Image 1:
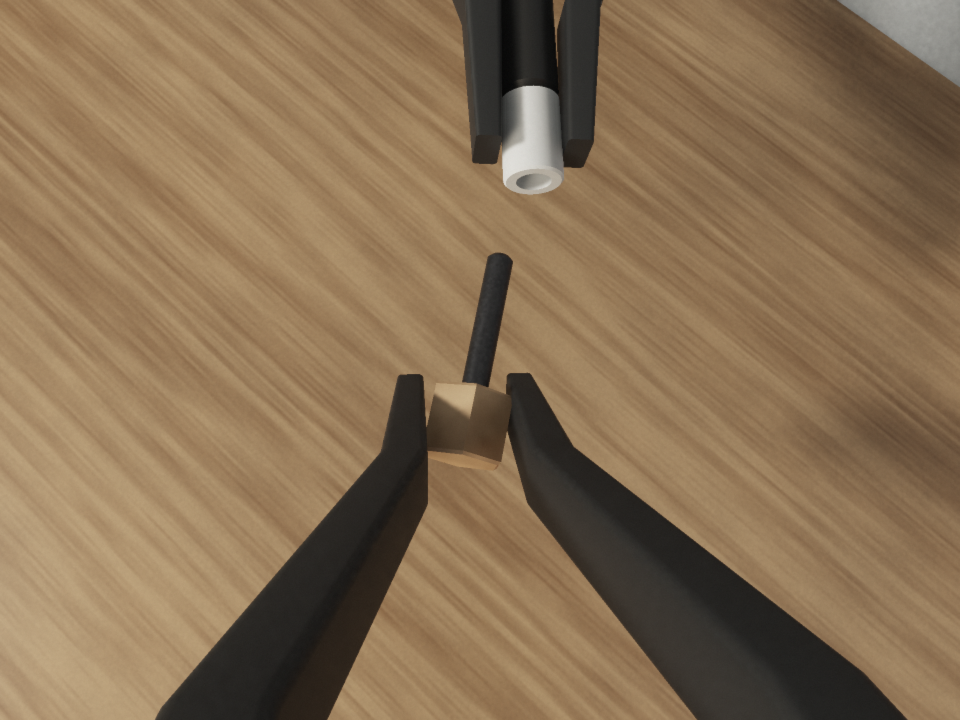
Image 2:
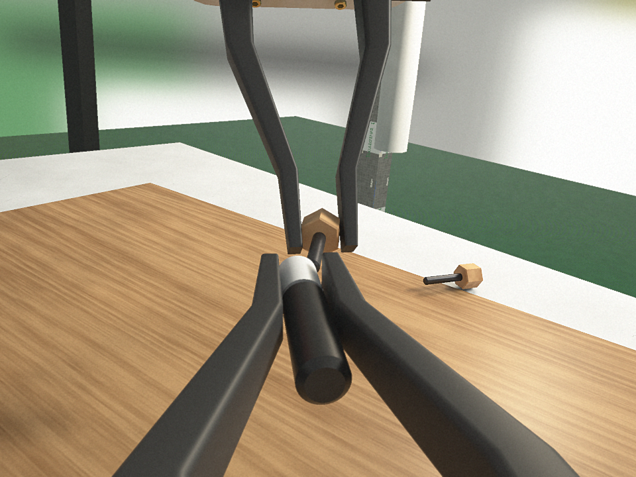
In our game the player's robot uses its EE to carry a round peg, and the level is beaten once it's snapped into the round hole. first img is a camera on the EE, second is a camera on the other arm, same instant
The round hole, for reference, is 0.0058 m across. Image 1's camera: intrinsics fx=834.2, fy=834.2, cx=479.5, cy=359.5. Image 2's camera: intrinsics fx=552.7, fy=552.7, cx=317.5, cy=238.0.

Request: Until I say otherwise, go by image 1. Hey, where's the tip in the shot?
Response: (501, 256)

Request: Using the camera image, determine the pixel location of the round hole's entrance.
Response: (533, 181)

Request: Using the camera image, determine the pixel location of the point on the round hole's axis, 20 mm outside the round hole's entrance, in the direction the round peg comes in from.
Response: (540, 299)

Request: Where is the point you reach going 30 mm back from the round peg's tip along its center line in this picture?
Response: (464, 436)

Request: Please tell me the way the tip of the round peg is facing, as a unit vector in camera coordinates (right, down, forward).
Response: [0.19, -0.94, 0.27]

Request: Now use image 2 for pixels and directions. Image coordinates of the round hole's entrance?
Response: (296, 273)

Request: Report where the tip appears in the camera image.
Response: (312, 267)

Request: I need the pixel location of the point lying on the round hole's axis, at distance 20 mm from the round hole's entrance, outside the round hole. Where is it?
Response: (289, 245)

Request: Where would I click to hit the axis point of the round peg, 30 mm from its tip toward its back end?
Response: (321, 231)

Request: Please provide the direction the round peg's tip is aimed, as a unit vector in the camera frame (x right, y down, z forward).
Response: [-0.09, 0.34, -0.93]

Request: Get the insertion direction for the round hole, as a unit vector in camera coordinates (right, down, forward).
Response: [0.14, 0.34, -0.93]

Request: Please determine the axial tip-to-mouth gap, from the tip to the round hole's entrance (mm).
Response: 11.4 mm

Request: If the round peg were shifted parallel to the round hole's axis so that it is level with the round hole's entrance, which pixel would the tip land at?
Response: (317, 285)

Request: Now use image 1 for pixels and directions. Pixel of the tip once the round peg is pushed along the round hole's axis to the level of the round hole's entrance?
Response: (498, 191)

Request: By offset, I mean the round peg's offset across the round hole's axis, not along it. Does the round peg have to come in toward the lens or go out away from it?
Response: in

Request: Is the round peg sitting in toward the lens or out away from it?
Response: out

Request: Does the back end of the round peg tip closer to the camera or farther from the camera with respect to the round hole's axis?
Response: closer

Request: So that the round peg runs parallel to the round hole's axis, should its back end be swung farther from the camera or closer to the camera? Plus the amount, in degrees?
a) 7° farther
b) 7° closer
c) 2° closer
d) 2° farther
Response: d

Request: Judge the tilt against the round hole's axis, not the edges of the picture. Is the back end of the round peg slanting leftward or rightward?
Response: It slants leftward.

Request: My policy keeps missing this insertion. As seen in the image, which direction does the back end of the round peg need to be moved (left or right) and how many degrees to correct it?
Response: Right, 13 degrees

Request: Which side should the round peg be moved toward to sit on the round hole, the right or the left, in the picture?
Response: right

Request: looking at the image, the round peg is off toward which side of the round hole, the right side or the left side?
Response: the left side

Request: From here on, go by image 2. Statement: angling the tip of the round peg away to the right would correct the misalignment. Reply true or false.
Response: true

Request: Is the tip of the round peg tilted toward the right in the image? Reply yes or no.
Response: no
